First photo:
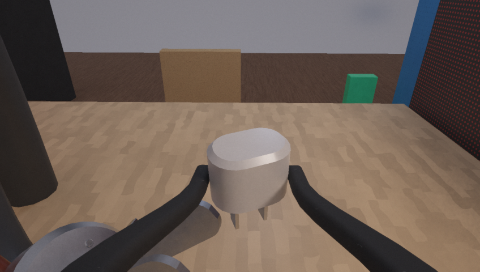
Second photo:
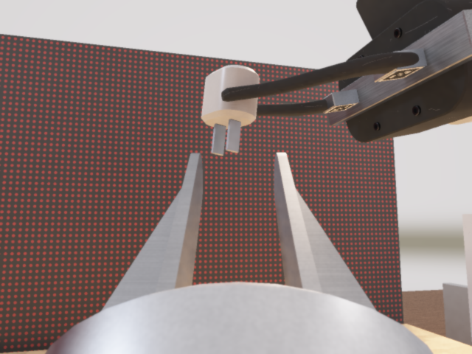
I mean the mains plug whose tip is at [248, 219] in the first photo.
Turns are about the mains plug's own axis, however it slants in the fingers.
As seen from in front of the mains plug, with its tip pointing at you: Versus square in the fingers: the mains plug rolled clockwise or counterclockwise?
clockwise
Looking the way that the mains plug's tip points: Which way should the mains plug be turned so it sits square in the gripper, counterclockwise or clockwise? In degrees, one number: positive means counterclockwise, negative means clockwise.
-22
